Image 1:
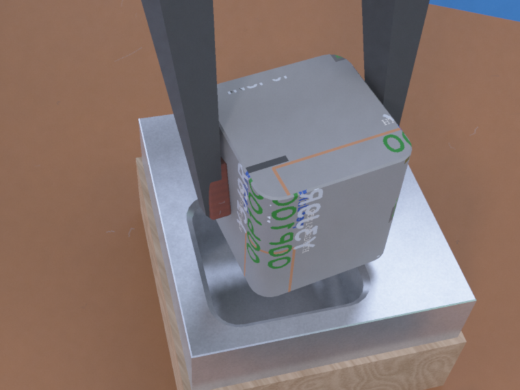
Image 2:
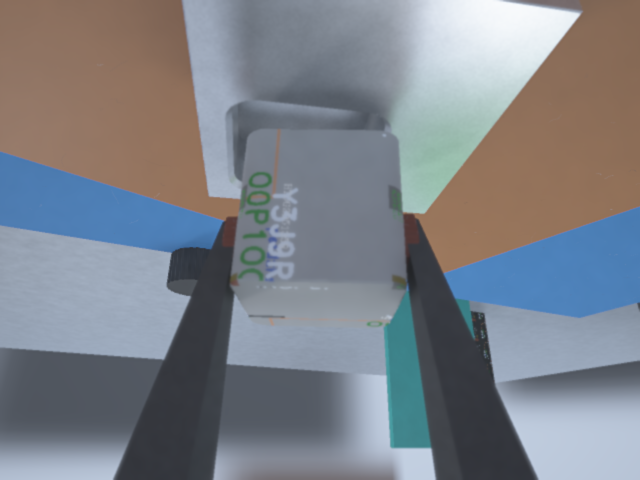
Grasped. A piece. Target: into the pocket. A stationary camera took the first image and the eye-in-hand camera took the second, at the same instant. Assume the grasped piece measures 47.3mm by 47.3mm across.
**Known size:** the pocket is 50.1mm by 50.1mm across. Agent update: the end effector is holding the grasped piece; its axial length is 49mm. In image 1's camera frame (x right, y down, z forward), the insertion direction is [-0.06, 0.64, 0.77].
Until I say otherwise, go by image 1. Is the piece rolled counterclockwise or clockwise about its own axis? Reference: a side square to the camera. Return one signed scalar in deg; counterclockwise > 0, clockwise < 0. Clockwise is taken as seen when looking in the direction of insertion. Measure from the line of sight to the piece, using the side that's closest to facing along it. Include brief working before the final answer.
Across its leading end, its midline runs from (230, 245) to (355, 202)
Square to the camera, that would run from (225, 215) to (363, 231)
So it's rolled about 31° counterclockwise
Answer: 31

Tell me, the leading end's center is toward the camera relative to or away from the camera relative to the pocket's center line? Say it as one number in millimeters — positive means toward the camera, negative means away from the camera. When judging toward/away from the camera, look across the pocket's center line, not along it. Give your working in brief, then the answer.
Image 1: leading end at (294, 223), pocket at (276, 247)
Image 2: leading end at (323, 172), pocket at (303, 157)
Let g be the gap along the axis, d the offset away from image 1's camera, and s the offset to the right in image 1
s ≈ 4.9 mm
In image 1 it looks 8.7 mm out along the axis: 0.59 g + 0.81 d - 0.01 s = 8.7
In image 2 it looks 4.7 mm out along the axis: 0.82 g - 0.51 d + 0.27 s = 4.7
Solving: g = 7.5 mm, d = 5.4 mm
Answer: -5.4

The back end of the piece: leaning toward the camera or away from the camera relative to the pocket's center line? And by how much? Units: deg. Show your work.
Leading end at (294, 223)
30 mm back along its center line: (301, 163)
If it were straight, that would be at (303, 162)
The difference has a component of 0.7 px toward the camera
At about 2.45 px/mm, that's 0.7 / 2.45 = 0.3 mm
Its back end leans asin(0.3 / 30) = 1° that way, so its leading end points away from the camera
Answer: Toward, 1°

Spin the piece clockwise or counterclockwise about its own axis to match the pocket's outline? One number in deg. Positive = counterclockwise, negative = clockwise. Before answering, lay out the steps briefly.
Across its leading end, its midline runs from (230, 245) to (355, 202)
Matched to the pocket, that would run from (226, 236) to (360, 211)
So it's rolled about 9° counterclockwise
Answer: -9

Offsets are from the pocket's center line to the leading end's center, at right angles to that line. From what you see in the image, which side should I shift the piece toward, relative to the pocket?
The left

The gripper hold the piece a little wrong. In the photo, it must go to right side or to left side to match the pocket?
Left side

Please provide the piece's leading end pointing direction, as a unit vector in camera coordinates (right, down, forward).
[-0.03, 0.63, 0.77]

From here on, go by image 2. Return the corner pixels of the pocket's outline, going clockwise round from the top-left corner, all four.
(230, 102), (391, 119), (355, 198), (233, 188)

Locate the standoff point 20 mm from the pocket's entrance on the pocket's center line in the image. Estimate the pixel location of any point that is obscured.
(302, 206)

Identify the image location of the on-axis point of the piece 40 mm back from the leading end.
(319, 281)

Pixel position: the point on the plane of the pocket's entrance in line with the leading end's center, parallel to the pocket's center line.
(323, 154)

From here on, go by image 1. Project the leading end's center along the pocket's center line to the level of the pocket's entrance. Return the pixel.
(292, 236)

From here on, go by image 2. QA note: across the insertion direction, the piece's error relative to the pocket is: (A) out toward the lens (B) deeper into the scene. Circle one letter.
A
